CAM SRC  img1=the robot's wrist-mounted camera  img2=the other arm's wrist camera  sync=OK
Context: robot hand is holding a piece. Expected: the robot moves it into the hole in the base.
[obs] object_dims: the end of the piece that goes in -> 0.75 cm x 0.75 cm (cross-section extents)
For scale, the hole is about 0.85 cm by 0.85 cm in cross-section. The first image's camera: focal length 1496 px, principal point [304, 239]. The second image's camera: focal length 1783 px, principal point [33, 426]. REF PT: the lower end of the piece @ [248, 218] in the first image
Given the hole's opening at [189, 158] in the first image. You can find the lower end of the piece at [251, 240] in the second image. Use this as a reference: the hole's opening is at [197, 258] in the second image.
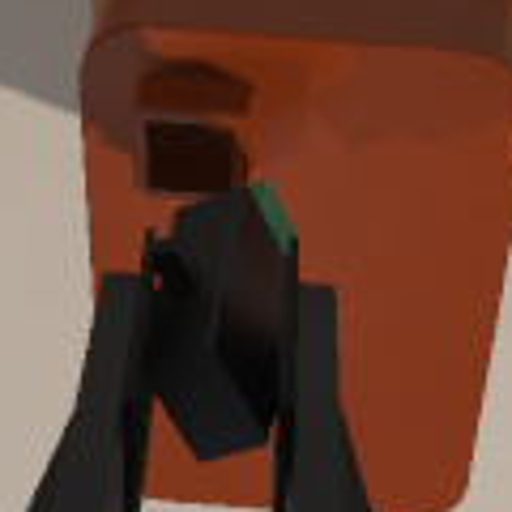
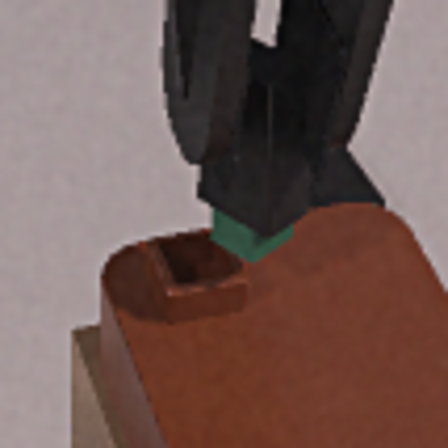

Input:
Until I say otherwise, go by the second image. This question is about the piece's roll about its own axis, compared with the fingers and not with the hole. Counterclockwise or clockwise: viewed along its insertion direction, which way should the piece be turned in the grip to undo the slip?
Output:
It should be turned clockwise in the grip.
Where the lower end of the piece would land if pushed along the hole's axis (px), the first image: [252, 188]
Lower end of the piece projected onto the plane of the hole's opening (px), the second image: [248, 265]
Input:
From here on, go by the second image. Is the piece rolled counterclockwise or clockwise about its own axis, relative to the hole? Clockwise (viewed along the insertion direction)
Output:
Counterclockwise
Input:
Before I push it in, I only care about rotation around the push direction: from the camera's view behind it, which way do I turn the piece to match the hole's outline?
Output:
Clockwise
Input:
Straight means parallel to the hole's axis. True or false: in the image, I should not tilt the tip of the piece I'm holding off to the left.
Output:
False
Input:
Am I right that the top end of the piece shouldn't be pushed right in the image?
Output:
No
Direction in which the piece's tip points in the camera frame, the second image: [0.07, 0.72, 0.69]
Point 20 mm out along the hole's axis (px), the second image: [206, 141]
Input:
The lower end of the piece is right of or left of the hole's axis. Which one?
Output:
Right
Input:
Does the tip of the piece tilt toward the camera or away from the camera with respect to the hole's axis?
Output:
Toward
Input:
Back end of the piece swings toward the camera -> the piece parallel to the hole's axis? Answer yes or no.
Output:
Yes
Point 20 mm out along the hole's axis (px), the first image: [160, 298]
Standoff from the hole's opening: 4.6 mm
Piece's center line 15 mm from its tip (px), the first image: [226, 312]
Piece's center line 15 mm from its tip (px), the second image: [253, 145]
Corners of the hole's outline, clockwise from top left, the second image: [157, 242], [217, 231], [237, 273], [176, 285]
